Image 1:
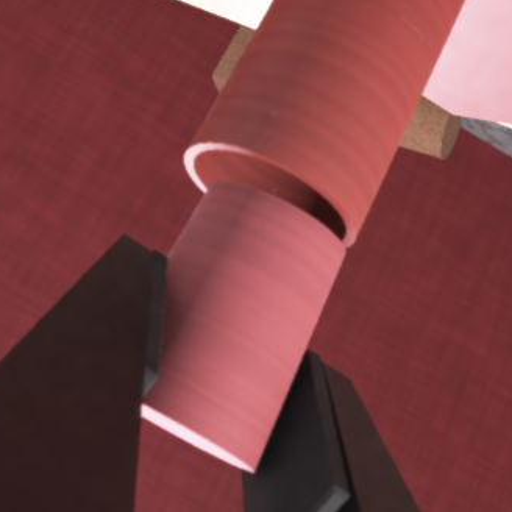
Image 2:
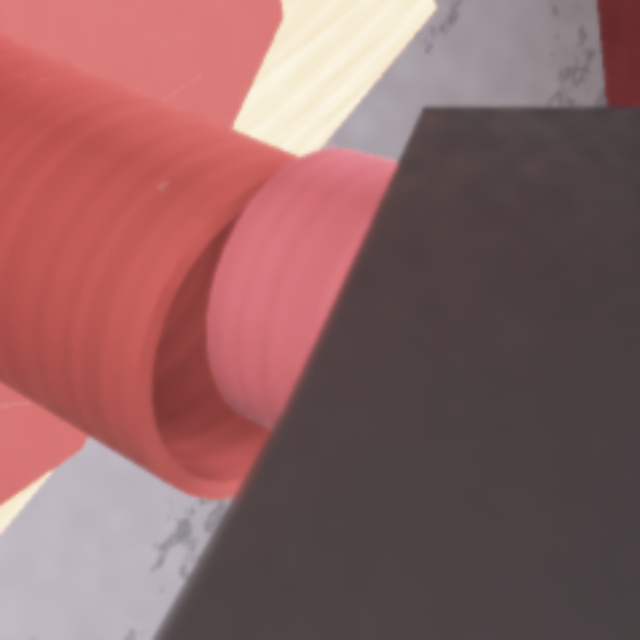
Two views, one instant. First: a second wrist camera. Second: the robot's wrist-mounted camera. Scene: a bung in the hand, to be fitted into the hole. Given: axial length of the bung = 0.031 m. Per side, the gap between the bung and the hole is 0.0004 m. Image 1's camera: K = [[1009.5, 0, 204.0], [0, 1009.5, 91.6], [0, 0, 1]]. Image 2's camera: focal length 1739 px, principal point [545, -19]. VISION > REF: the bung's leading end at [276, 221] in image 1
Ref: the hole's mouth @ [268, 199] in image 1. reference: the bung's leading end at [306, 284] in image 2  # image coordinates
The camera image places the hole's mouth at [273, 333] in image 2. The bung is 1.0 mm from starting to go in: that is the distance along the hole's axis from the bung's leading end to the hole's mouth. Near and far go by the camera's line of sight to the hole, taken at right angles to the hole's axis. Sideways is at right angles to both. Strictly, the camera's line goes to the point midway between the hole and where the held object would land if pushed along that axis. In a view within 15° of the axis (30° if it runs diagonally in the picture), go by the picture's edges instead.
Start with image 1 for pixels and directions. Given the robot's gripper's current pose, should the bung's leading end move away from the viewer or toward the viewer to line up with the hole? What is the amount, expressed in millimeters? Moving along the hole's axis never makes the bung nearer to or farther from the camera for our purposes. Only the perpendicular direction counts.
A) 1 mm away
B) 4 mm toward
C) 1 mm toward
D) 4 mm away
B

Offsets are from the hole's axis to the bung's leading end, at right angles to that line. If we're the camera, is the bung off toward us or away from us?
away from us

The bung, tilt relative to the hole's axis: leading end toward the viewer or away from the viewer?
Toward

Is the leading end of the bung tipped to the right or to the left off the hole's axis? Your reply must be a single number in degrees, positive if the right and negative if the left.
0
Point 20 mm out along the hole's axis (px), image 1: [202, 327]
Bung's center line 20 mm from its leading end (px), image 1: [210, 350]
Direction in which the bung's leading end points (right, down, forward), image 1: [0.46, -0.82, 0.35]
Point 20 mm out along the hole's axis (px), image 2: [473, 434]
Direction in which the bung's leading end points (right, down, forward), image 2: [-0.83, -0.19, 0.53]
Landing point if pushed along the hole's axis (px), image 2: [297, 280]
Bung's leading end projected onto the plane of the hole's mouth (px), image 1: [279, 215]

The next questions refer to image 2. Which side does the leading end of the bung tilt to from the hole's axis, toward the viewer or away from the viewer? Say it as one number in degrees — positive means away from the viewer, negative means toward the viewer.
-2

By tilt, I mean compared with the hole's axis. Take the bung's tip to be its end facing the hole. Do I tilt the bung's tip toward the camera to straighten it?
No.
